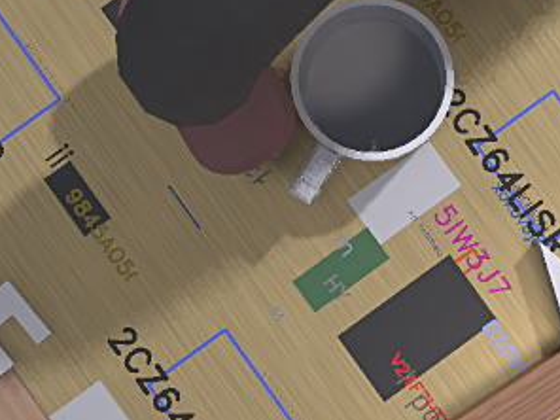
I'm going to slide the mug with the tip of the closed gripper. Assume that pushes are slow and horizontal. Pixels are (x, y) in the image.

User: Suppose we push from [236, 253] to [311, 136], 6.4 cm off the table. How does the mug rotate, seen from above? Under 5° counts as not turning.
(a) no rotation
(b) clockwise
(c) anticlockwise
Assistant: a
